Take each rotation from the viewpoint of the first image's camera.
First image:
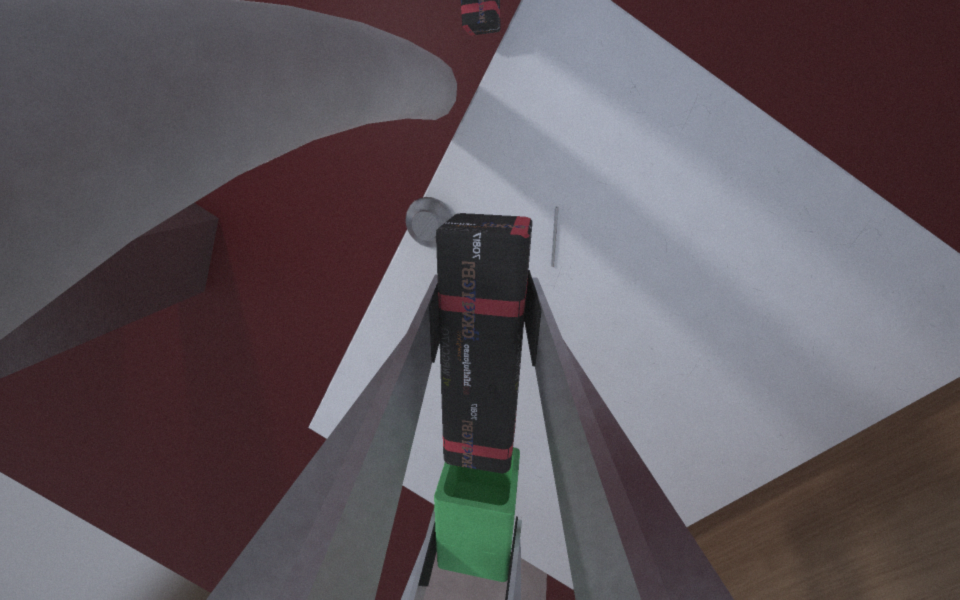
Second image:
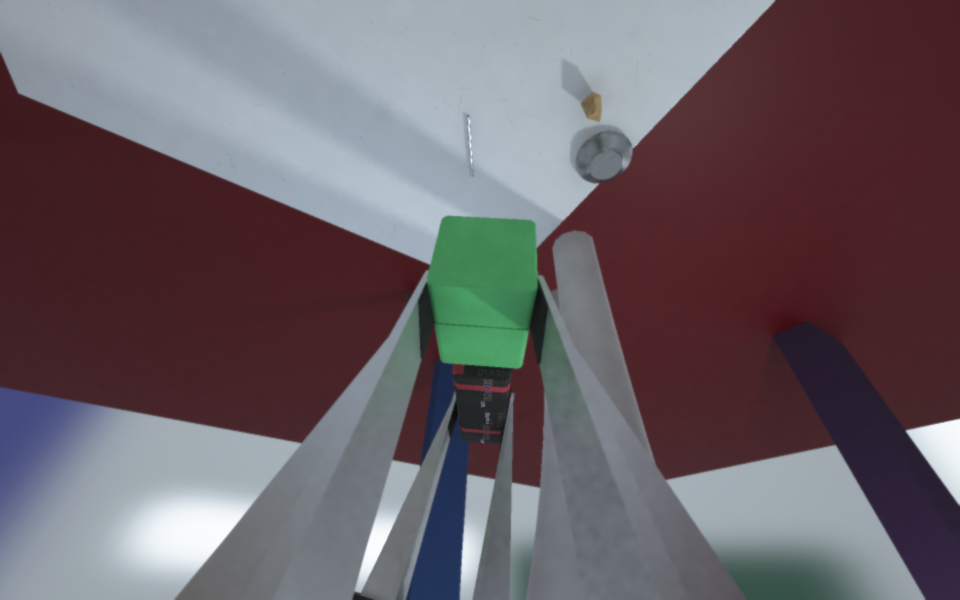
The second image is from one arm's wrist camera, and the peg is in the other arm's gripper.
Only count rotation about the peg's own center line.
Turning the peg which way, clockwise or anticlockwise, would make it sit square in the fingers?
anticlockwise
